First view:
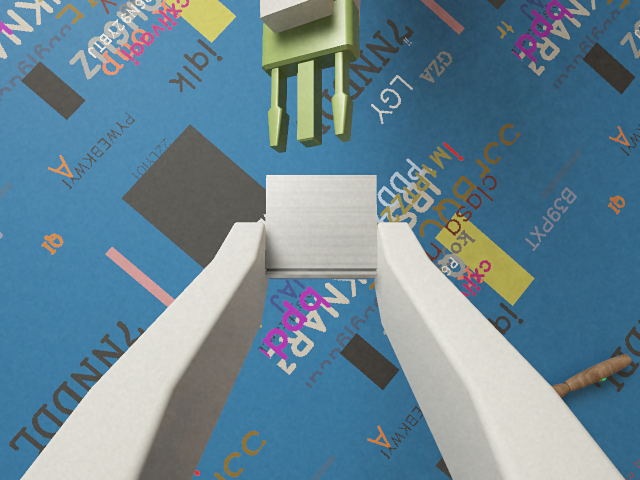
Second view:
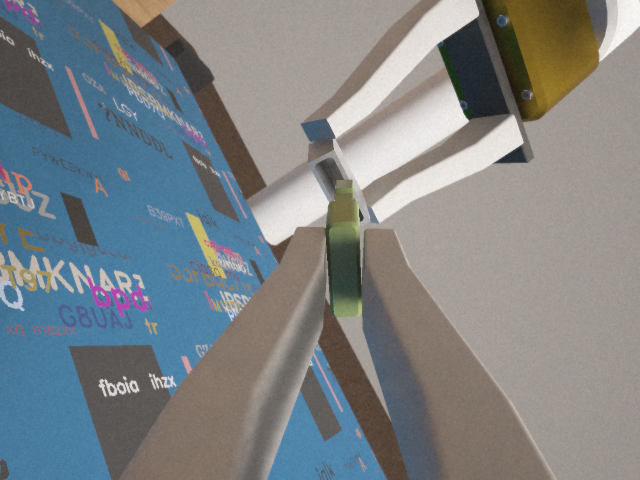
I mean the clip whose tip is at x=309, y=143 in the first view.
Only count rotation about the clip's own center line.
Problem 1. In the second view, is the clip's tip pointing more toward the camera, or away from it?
Away
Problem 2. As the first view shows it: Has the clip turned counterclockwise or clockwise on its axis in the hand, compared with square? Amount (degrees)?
Clockwise, 4°
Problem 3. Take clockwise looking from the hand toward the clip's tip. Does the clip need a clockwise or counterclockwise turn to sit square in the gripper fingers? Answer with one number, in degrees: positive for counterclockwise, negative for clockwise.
-4
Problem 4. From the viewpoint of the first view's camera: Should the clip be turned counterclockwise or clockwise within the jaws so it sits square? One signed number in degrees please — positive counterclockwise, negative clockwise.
4
